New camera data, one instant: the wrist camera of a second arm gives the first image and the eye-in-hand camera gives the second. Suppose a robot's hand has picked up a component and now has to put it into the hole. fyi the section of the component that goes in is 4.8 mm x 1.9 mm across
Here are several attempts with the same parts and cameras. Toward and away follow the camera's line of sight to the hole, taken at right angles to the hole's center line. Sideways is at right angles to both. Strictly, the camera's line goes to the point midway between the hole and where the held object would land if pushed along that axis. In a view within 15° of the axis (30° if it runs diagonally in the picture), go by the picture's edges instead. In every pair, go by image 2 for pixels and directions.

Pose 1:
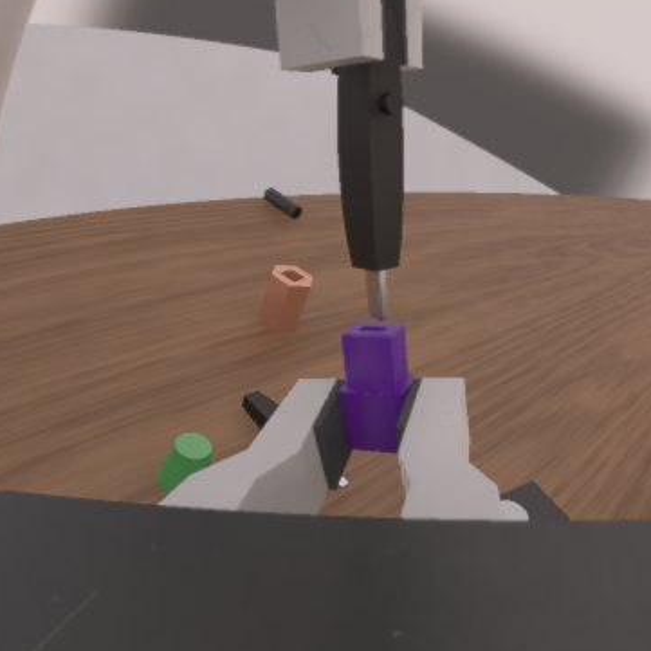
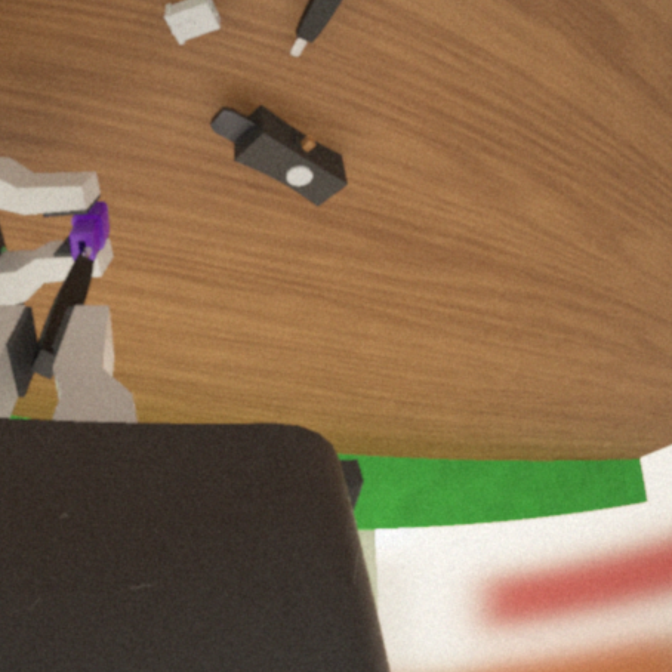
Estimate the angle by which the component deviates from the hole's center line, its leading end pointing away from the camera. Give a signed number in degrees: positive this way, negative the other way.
0
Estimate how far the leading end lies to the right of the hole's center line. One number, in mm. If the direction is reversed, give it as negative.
2.0
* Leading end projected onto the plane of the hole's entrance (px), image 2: (88, 249)
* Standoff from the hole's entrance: 1.5 mm

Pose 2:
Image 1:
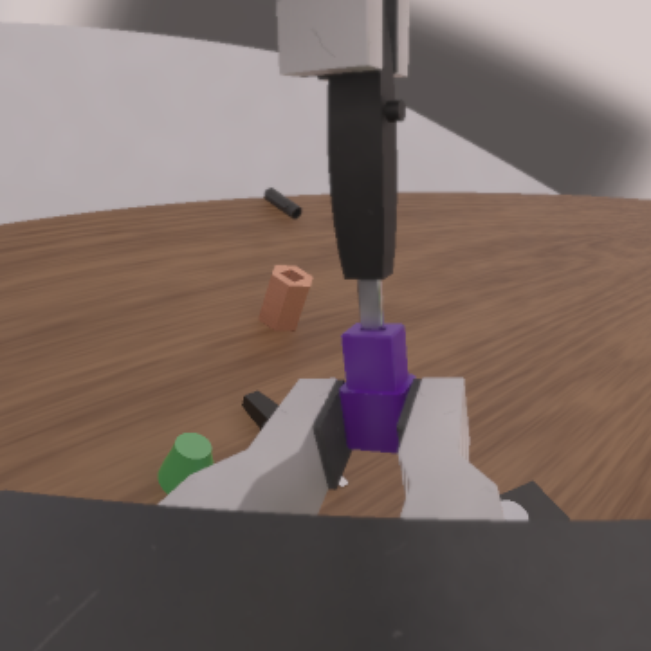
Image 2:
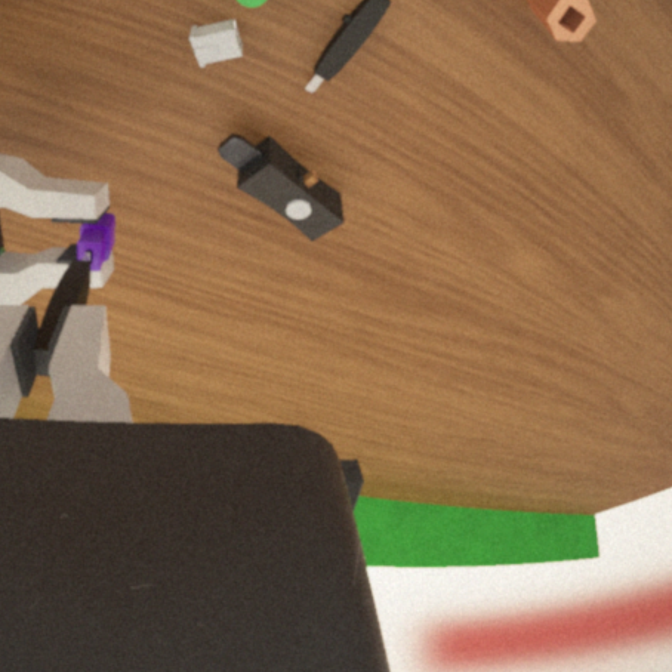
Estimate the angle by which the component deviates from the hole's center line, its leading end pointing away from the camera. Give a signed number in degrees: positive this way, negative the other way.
0
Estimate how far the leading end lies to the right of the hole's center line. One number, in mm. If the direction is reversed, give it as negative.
-0.2
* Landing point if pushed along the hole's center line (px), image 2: (88, 257)
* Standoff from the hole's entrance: 0.2 mm

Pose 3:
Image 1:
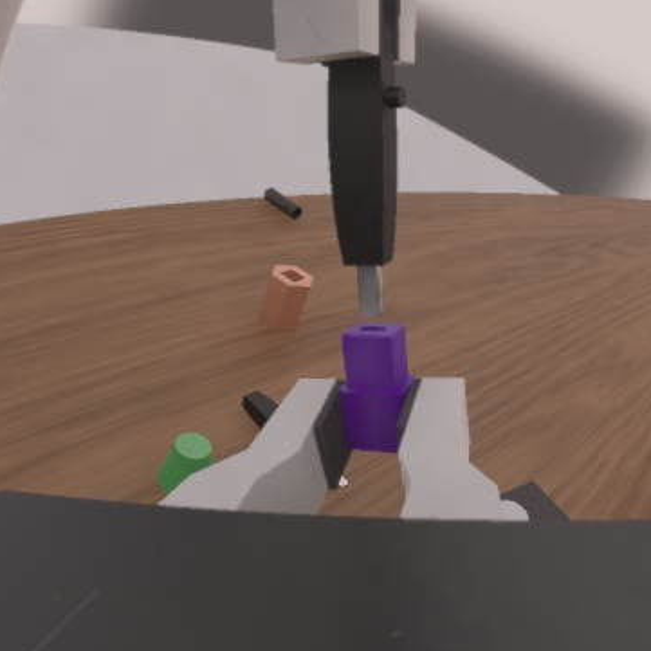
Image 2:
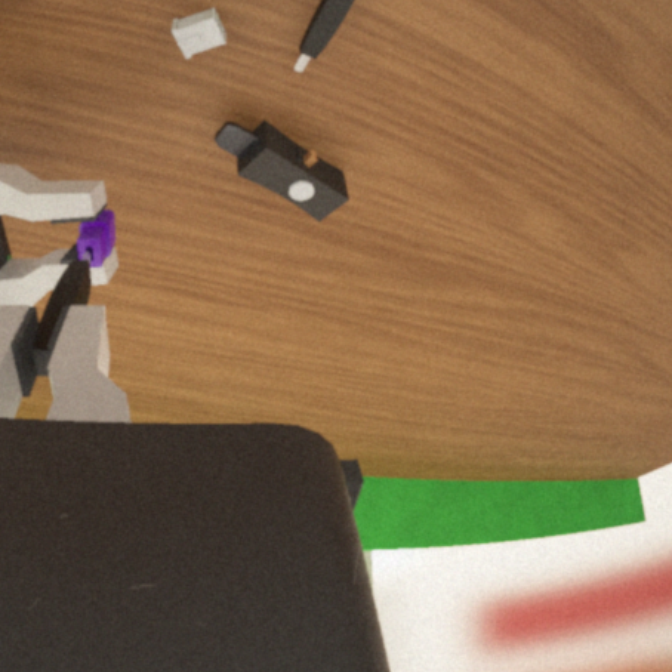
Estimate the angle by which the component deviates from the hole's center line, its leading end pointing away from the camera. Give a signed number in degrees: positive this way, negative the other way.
0
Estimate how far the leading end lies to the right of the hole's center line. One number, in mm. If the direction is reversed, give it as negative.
0.0
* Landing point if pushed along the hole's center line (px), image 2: (89, 253)
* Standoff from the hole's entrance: 2.7 mm
